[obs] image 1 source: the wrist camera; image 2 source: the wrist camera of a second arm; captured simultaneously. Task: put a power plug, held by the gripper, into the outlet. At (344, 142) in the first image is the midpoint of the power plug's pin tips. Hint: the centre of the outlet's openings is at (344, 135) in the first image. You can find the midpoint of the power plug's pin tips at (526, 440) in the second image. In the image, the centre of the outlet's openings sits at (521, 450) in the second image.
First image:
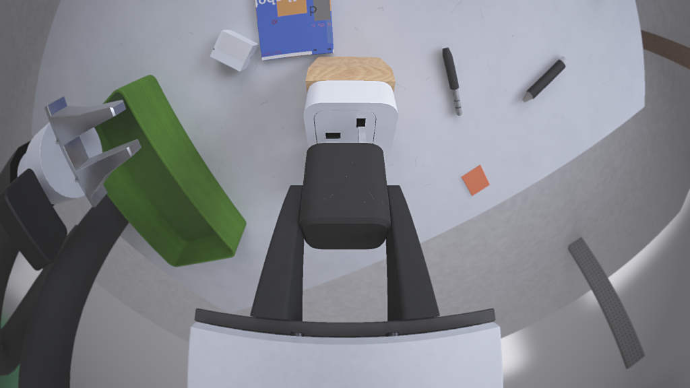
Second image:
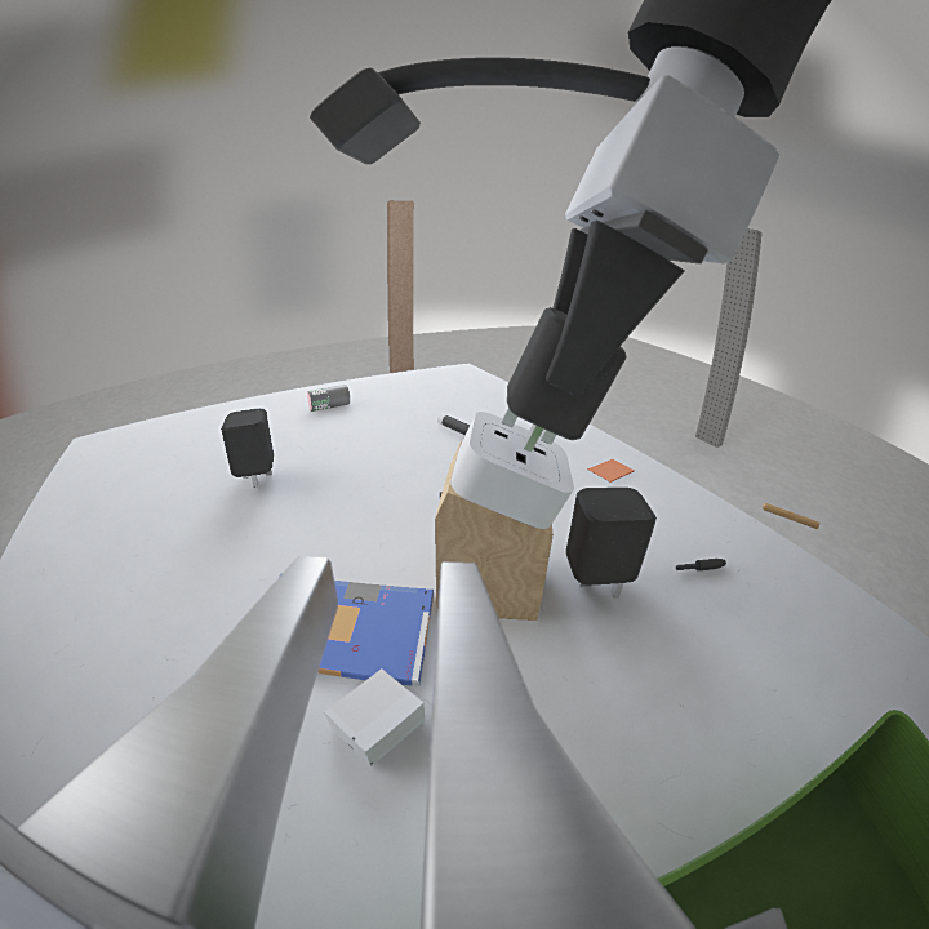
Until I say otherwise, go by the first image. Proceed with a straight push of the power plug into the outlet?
Yes. It's lined up and straight, so slide it straight in.
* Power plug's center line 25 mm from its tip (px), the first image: (344, 175)
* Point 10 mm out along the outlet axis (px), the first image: (344, 147)
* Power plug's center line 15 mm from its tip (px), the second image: (540, 414)
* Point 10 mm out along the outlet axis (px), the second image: (530, 434)
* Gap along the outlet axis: 6.1 mm
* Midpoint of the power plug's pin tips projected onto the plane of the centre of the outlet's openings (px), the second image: (521, 450)
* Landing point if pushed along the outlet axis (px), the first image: (345, 135)

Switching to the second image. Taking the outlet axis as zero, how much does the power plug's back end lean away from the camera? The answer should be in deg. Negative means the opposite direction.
0
